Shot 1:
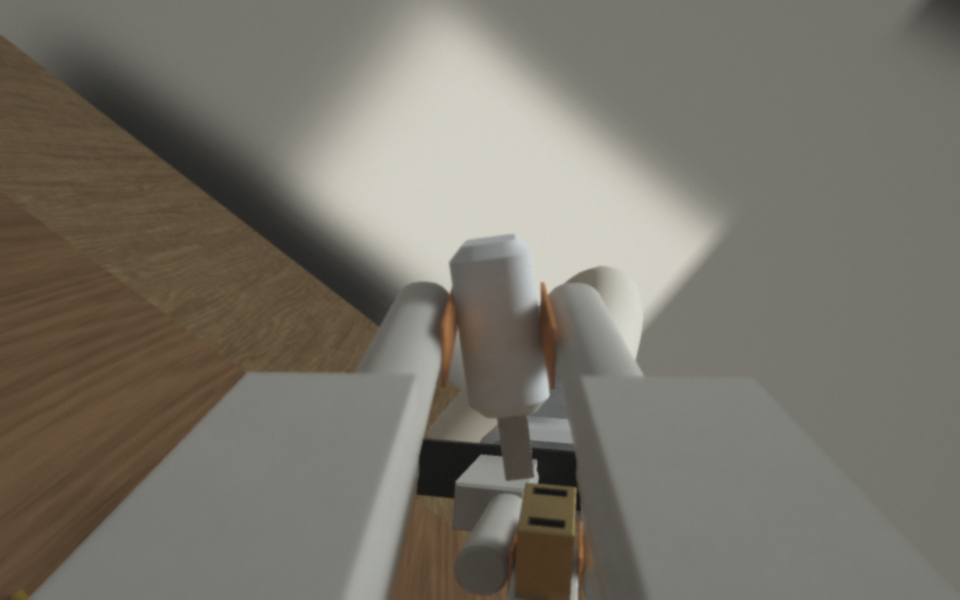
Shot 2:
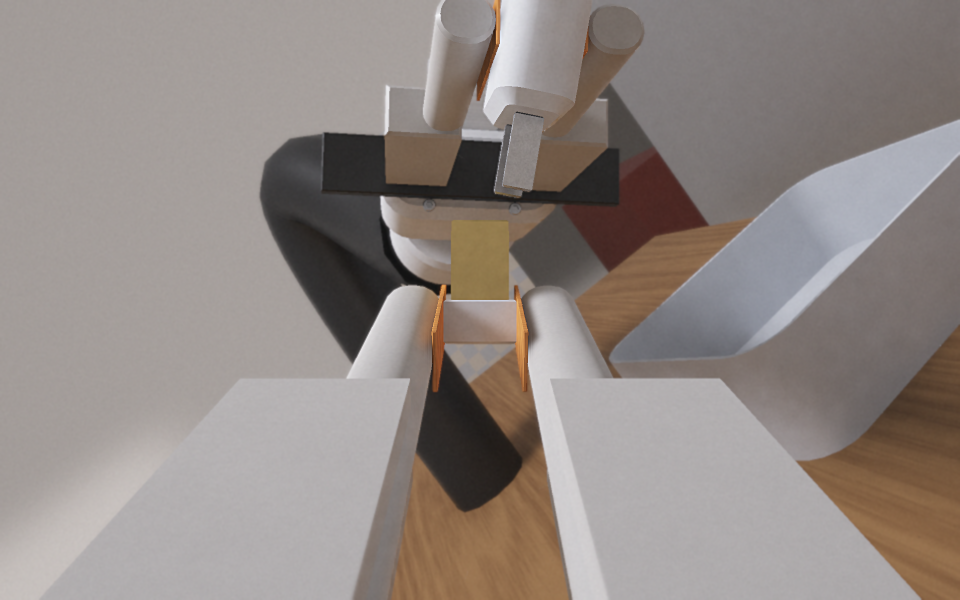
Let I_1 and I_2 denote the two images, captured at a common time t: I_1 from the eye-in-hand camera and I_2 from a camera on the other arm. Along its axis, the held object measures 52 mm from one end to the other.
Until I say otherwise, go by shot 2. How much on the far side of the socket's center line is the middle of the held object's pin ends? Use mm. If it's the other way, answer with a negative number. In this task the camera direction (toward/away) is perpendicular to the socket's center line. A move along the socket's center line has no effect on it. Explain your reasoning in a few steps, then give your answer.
Shot 2: tip at (511, 192), socket at (480, 228)
Shot 1: tip at (519, 467), socket at (548, 506)
Let g be the gap along the axis, d the offset away from shot 2's camera, and s the offset to the right in shot 2
s ≈ 7.0 mm
In shot 2 it looks 7.7 mm out along the axis: 0.98 g - 0.17 d = 7.7
In shot 1 it looks 7.9 mm out along the axis: 0.85 g - 0.52 d + 0.03 s = 7.9
Solving: g = 7.4 mm, d = -2.7 mm
Final answer: -2.7
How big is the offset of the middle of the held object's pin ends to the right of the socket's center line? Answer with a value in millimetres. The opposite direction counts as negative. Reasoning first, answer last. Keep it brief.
Tip at (511, 192), socket at (480, 228)
Gap along the axis ≈ 7.3 mm
Pushed straight in, it lands at (511, 225)
Its miss has a component of 31.9 px to the right
Scale that way ≈ 4.52 px/mm
Offset = 31.9 / 4.52 = 7.1 mm
Final answer: 7.1
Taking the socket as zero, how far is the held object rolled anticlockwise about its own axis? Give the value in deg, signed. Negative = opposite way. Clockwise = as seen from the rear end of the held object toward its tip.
7
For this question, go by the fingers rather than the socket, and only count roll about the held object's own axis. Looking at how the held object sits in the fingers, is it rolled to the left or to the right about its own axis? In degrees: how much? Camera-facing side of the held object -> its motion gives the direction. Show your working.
Across its tip, its midline runs from (497, 190) to (525, 195)
Square in the fingers, that would run from (497, 190) to (525, 195)
So it's rolled about 0°
Final answer: 0°
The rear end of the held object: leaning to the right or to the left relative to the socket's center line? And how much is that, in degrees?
Right, 10°
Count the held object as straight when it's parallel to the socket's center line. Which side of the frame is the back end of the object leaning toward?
Right
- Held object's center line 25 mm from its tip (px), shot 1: (505, 360)
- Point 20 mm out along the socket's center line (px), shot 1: (552, 424)
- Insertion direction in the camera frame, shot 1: [-0.02, 0.96, 0.26]
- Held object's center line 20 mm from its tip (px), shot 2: (527, 102)
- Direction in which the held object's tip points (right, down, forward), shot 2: [-0.17, 0.99, 0.02]
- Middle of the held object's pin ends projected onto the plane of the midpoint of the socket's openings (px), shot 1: (518, 496)
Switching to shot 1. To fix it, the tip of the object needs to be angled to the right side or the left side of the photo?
It needs to be angled to the left side.
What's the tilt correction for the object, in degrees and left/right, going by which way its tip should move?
9° left
